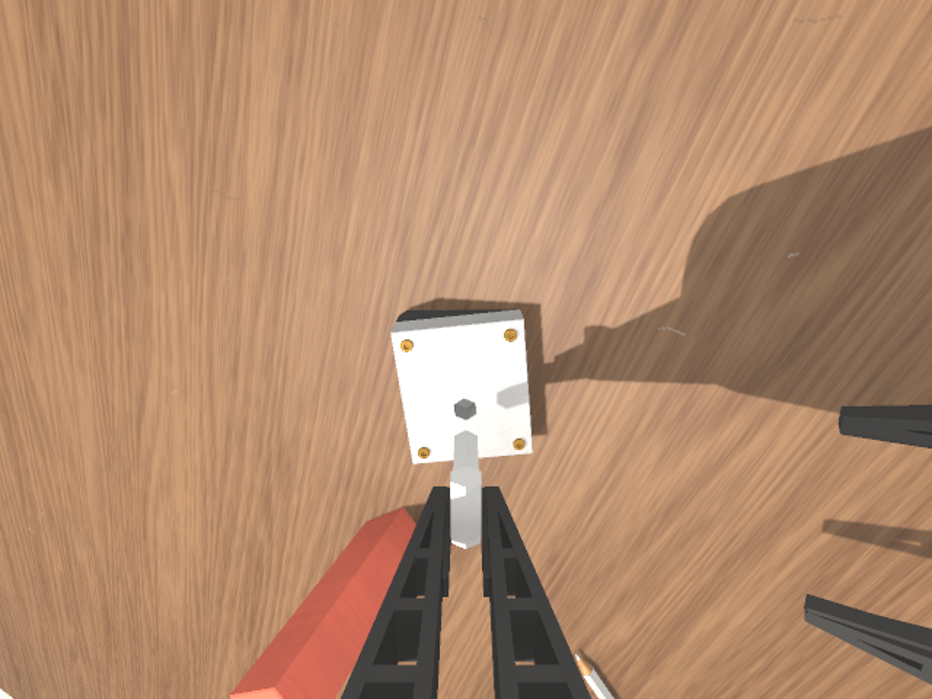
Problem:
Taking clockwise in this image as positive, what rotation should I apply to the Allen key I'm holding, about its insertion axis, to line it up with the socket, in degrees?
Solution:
-6°

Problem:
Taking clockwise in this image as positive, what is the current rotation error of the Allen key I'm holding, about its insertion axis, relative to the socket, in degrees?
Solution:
+6°

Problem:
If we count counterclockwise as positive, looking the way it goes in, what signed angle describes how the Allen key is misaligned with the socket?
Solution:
-6°
